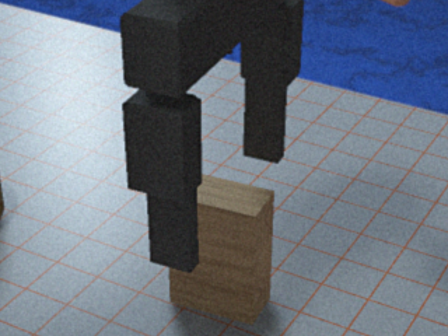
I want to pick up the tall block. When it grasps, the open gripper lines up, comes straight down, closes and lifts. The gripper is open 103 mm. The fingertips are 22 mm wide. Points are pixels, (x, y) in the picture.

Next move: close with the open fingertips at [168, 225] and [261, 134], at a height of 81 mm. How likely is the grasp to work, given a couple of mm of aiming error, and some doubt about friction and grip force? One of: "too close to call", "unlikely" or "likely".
unlikely
